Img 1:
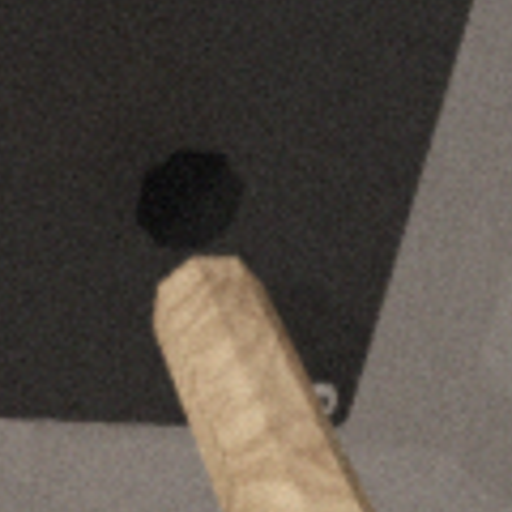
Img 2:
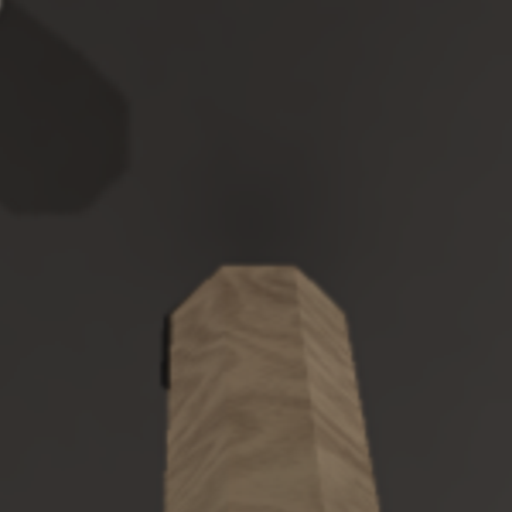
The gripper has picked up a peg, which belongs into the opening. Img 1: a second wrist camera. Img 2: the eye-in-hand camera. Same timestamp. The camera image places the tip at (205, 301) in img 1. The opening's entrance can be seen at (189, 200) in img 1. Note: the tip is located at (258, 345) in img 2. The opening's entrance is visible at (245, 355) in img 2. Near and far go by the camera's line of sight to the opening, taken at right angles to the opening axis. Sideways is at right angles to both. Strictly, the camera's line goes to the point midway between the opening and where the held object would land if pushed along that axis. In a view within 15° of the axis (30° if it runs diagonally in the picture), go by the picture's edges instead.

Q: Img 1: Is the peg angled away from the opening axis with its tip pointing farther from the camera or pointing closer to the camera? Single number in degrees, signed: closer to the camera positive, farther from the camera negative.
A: 0

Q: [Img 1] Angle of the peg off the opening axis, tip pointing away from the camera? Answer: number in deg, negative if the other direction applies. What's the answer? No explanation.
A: 0

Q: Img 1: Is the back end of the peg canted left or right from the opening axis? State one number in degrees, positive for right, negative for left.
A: 0

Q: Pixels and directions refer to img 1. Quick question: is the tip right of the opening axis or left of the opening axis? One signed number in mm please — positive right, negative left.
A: -3.0

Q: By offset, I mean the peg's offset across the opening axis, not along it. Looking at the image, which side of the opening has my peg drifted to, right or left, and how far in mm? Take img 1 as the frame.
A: Left, 3.0 mm

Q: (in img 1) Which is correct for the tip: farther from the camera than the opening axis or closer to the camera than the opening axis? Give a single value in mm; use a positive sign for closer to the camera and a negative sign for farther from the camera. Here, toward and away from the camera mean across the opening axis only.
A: -3.8

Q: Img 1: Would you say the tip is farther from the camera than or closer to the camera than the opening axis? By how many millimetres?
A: farther, 3.8 mm

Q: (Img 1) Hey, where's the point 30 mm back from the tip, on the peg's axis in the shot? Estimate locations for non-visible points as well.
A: (268, 445)

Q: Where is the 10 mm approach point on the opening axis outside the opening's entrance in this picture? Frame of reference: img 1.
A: (206, 237)

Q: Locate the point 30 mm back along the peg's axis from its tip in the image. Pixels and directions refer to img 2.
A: (266, 470)

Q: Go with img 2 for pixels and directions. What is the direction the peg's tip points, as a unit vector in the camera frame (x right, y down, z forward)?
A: [0.00, -0.20, 0.98]

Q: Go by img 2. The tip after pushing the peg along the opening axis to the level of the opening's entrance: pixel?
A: (254, 291)

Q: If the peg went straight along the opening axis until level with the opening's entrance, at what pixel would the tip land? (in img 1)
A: (178, 238)
